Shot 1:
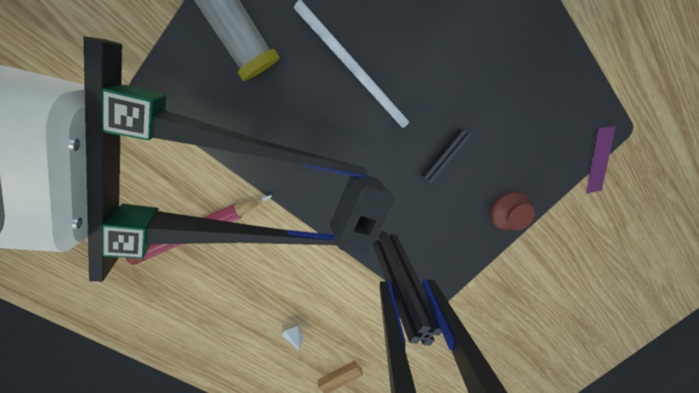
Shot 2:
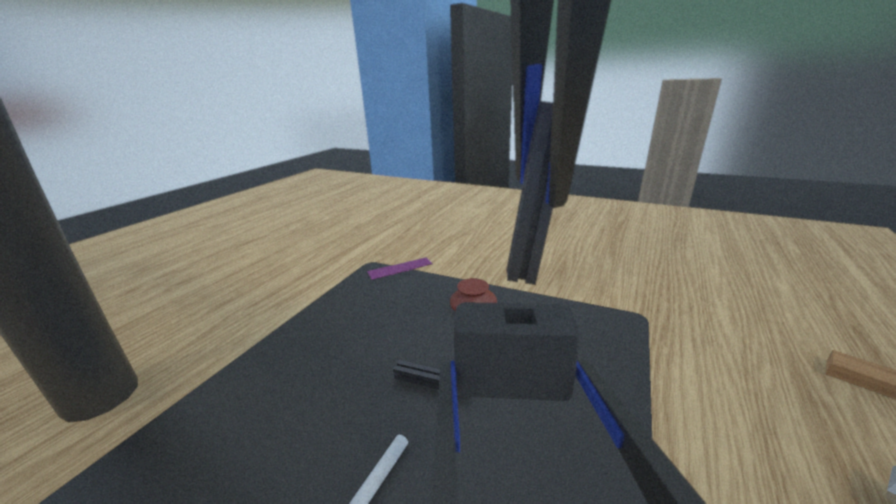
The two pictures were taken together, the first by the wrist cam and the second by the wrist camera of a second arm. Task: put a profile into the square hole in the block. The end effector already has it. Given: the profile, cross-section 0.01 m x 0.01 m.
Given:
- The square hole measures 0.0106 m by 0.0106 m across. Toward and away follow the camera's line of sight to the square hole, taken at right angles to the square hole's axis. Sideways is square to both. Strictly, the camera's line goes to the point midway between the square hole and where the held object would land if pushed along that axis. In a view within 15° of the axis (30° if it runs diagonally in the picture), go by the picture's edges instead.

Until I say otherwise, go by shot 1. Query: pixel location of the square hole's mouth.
[365, 226]
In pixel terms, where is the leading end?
[384, 240]
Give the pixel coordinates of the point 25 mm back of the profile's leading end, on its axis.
[399, 272]
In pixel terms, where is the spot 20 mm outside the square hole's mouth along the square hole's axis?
[375, 244]
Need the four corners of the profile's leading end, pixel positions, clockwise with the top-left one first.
[381, 230], [396, 235], [388, 248], [372, 244]
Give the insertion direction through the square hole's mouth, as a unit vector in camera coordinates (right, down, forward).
[-0.22, -0.40, 0.89]
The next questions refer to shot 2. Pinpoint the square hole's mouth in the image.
[519, 316]
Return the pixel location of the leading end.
[520, 277]
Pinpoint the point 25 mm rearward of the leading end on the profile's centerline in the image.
[534, 210]
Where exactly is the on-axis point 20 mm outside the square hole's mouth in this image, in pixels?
[523, 263]
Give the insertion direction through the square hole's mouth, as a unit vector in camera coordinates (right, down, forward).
[0.02, 0.93, 0.37]
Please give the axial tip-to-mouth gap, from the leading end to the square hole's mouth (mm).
11
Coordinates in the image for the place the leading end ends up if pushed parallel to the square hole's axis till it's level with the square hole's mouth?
[518, 303]
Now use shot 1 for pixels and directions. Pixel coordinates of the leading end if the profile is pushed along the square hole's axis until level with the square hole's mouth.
[378, 230]
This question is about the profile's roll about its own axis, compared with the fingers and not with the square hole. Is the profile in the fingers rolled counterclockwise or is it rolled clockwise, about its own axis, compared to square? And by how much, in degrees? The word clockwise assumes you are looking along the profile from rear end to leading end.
27° clockwise
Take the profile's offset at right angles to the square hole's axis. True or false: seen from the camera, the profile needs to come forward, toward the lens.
True
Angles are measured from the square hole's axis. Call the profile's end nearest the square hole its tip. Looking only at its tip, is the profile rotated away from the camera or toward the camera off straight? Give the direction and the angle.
Toward the camera, 4°
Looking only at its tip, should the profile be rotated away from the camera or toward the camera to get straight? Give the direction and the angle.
Away from the camera, 4°
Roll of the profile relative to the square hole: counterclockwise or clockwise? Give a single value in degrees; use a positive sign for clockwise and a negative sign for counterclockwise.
1
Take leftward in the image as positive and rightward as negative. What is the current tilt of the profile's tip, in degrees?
-6°
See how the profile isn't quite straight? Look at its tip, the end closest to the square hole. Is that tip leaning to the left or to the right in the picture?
Right
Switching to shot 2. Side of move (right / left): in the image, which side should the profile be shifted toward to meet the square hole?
Right
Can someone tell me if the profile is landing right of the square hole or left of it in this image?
It's landing left of it.
